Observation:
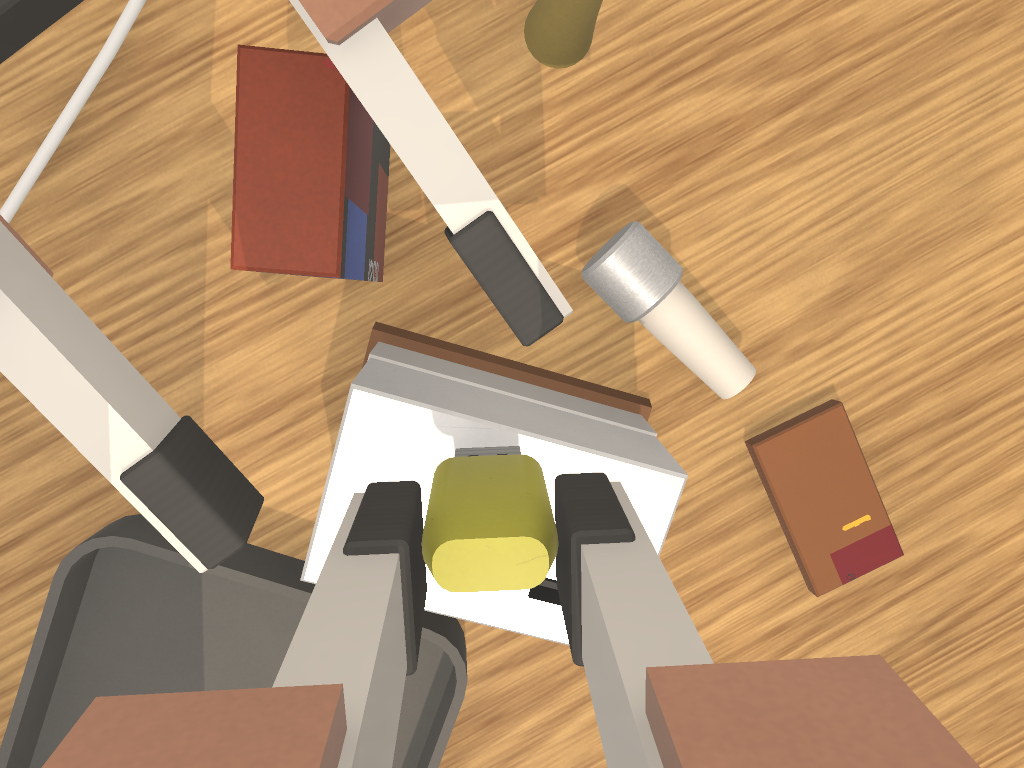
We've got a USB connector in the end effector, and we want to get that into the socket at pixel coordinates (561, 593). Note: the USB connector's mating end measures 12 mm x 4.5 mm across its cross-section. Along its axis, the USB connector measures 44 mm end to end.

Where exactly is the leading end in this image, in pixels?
[488, 458]

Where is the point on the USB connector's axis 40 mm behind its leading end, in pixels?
[490, 550]

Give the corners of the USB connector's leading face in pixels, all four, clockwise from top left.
[455, 448], [519, 445], [520, 468], [456, 471]

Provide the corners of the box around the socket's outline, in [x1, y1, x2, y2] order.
[527, 574, 594, 612]

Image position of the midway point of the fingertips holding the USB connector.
[489, 534]

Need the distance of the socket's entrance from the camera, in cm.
15.5 cm

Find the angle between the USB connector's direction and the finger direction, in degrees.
1°

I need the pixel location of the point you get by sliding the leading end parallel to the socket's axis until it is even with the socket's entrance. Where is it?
[487, 455]

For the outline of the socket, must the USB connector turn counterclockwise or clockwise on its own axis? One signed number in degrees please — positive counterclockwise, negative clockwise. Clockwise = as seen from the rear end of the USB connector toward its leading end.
-18

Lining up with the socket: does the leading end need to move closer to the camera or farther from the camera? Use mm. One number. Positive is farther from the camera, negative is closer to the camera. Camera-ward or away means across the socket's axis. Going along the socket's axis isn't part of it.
31

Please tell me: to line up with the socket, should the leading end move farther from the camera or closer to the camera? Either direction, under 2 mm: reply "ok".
Farther

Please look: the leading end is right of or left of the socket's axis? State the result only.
Left

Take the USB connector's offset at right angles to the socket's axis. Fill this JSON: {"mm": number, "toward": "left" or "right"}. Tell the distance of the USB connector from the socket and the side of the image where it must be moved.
{"mm": 9, "toward": "right"}
